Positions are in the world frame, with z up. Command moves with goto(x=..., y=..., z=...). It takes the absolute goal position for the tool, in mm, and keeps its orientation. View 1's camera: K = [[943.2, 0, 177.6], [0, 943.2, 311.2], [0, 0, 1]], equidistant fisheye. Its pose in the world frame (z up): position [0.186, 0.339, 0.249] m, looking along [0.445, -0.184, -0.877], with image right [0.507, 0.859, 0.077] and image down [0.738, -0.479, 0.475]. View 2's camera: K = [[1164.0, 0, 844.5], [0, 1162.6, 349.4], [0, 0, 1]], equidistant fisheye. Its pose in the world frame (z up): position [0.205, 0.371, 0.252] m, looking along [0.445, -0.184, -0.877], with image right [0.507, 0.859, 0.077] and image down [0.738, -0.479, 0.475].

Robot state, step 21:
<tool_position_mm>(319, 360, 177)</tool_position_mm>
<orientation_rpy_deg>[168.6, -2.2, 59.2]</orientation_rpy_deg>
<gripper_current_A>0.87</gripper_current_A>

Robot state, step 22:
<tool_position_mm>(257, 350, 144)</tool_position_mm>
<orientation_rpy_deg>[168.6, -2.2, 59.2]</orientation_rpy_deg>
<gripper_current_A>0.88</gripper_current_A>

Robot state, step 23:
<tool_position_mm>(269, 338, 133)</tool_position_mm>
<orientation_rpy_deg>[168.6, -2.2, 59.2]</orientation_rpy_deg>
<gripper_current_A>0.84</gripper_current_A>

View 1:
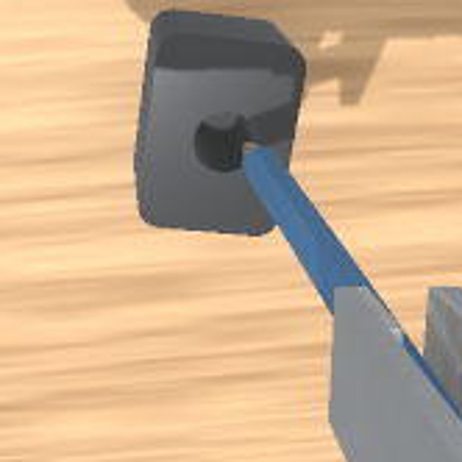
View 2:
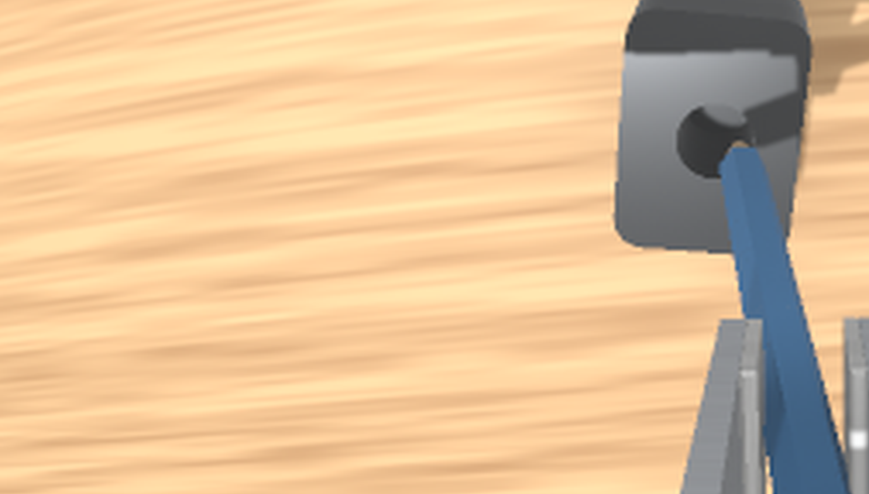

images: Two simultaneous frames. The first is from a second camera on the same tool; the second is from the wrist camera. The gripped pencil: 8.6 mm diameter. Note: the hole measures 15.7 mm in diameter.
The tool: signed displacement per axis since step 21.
(-50, -22, -44)

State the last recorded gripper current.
0.84 A

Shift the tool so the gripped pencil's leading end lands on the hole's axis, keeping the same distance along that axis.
goto(x=268, y=334, z=133)

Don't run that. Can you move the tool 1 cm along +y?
goto(x=269, y=348, z=133)
